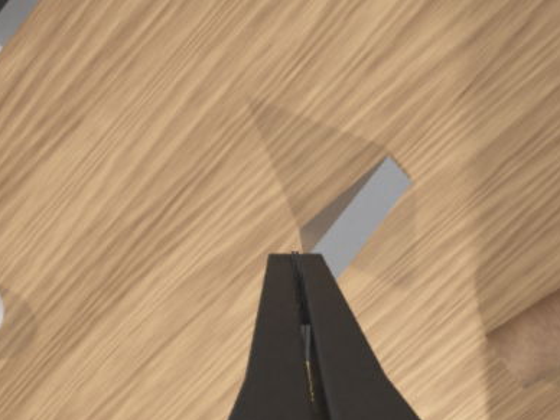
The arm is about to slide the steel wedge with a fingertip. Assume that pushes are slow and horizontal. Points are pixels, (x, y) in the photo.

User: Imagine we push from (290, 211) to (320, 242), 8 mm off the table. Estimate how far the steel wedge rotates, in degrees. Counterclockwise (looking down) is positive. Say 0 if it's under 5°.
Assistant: 34
